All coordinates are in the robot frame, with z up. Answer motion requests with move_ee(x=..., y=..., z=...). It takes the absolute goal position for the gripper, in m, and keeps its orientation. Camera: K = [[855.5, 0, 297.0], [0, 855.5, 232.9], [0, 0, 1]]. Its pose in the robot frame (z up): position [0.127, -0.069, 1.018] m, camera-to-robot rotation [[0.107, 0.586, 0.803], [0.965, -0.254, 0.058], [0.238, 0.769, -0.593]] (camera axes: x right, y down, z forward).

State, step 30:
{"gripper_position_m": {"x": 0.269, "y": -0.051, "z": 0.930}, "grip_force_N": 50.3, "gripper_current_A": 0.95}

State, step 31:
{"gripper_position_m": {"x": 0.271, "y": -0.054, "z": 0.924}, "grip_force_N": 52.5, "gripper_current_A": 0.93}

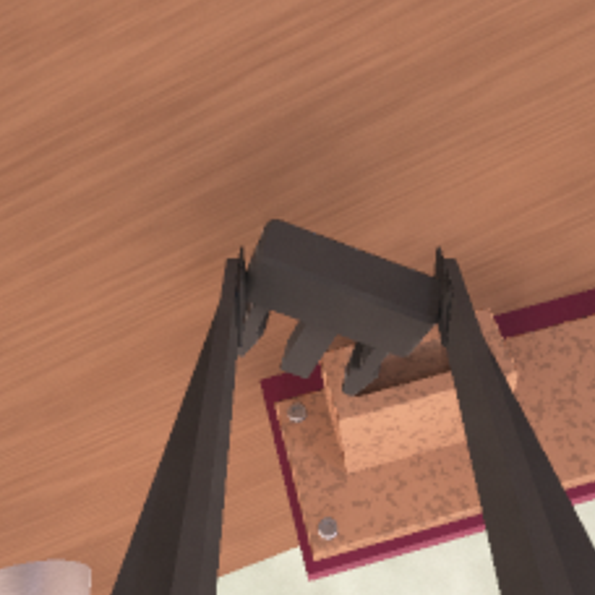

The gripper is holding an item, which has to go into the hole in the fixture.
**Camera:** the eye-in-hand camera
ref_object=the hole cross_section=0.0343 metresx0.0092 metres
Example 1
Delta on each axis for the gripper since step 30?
{"x": 0.002, "y": -0.003, "z": -0.006}
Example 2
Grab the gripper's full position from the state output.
{"x": 0.271, "y": -0.054, "z": 0.924}
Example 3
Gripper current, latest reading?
0.93 A
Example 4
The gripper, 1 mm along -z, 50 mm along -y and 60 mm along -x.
move_ee(x=0.211, y=-0.104, z=0.923)
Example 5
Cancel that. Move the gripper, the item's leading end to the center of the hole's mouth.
move_ee(x=0.286, y=-0.026, z=0.925)
